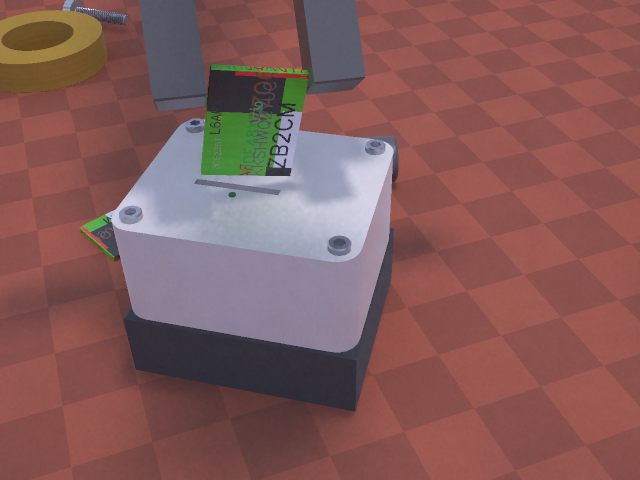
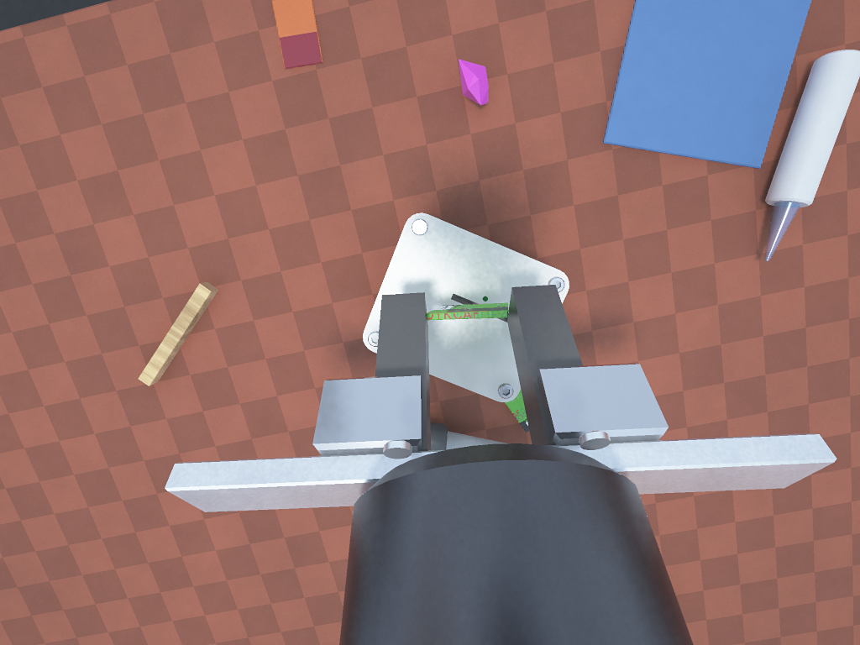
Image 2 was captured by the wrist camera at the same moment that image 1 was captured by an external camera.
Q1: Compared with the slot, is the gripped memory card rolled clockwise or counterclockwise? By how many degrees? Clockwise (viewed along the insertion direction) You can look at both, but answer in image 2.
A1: 26° counterclockwise

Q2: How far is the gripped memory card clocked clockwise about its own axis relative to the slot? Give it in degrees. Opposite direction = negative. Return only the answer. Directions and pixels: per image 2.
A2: -26

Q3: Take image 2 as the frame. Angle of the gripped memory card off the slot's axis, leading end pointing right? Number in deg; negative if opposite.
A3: +11

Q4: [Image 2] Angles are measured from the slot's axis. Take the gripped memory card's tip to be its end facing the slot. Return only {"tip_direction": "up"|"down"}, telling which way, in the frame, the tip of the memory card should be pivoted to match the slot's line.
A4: {"tip_direction": "up"}

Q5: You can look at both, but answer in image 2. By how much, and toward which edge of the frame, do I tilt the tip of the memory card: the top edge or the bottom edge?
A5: 4° toward the top edge
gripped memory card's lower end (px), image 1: [245, 173]
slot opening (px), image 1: [237, 186]
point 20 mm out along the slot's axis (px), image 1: [230, 123]
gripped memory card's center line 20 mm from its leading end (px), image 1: [254, 110]
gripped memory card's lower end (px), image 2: [475, 306]
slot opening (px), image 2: [480, 308]
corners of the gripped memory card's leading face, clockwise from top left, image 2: [443, 305], [508, 302], [508, 308], [443, 310]
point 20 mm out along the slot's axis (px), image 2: [487, 317]
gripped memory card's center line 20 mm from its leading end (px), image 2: [470, 311]
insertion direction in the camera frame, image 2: [0.01, -0.19, 0.98]
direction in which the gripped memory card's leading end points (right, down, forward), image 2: [0.20, -0.12, 0.97]
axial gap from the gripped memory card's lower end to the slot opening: 5.0 mm
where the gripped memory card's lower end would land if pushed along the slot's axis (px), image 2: [474, 304]
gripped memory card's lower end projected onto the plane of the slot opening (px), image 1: [247, 188]

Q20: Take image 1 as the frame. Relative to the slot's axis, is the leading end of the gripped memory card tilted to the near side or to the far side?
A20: far side

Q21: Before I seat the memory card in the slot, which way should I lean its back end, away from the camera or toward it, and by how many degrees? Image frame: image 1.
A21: Away from the camera, by 4 degrees.
